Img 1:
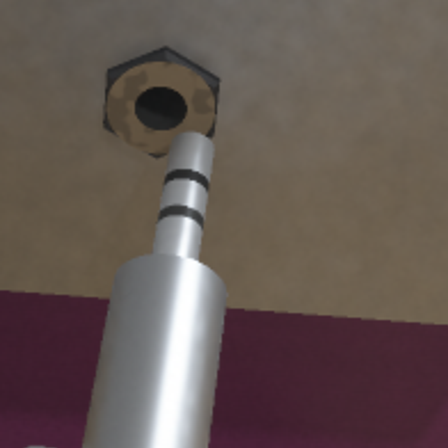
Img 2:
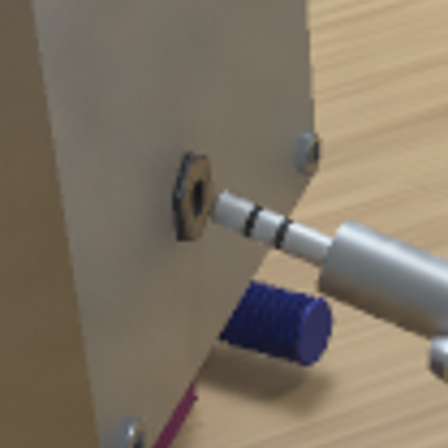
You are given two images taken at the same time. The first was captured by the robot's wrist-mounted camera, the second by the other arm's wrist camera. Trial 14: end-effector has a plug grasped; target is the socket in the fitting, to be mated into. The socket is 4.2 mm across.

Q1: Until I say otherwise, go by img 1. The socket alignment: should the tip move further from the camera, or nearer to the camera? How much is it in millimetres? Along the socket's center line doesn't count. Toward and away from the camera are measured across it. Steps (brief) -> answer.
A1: Img 1: tip at (193, 141), socket at (160, 108)
Img 2: tip at (214, 205), socket at (197, 198)
Let g be the gap along the axis, d the offset away from img 1's camera, and s the offset to the right in img 1
s ≈ 2.7 mm
In img 1 it looks 2.5 mm out along the axis: 0.55 g + 0.84 d - 0.02 s = 2.5
In img 2 it looks 1.9 mm out along the axis: 0.94 g + 0.19 d + 0.28 s = 1.9
Solving: g = 0.7 mm, d = 2.6 mm
So: nearer, 2.6 mm
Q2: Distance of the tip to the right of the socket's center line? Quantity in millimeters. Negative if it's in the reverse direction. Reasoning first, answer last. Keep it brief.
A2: Tip at (193, 141), socket at (160, 108)
Gap along the axis ≈ 0.7 mm
Pushed straight in, it lands at (193, 136)
Its miss has a component of 33.7 px to the right
Scale that way ≈ 12.51 px/mm
Offset = 33.7 / 12.51 = 2.7 mm
So: 2.7
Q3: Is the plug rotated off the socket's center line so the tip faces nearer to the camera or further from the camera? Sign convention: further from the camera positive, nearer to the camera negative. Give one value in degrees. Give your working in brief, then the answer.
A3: If it were straight, the plug would be seen about 34° from end-on
It's seen about 51° from end-on
Its rear end leans 51 - 34 = 17° further from the camera, so its tip points nearer to the camera
So: -17
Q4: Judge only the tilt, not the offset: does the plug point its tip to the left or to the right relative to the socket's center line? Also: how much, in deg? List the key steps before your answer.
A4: Tip at (193, 141)
20 mm back along its center line: (158, 359)
If it were straight, that would be at (189, 306)
The difference has a component of 27.8 px to the left
At about 14.34 px/mm, that's 27.8 / 14.34 = 1.9 mm
Its rear end leans asin(1.9 / 20) = 5° that way, so its tip points to the right
So: right, 5°
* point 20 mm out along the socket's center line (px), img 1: (151, 269)
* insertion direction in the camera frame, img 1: [0.02, -0.45, 0.89]
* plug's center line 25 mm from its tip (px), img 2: (429, 296)
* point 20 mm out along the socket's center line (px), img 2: (381, 216)
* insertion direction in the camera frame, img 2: [-0.94, -0.14, 0.32]
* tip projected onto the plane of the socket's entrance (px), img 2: (208, 204)
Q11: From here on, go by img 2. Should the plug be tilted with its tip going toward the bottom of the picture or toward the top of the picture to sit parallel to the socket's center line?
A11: down
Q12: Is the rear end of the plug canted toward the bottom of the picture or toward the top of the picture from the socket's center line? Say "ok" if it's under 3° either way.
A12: down
